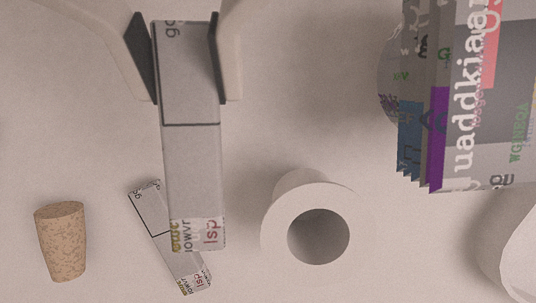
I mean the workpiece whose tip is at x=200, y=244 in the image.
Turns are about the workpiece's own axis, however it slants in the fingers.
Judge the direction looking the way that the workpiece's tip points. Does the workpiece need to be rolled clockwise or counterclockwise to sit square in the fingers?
clockwise
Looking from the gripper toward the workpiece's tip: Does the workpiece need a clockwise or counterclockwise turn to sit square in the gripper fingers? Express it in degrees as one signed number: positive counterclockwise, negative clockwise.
-6
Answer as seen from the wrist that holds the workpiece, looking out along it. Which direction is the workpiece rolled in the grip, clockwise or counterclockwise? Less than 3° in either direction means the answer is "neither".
counterclockwise
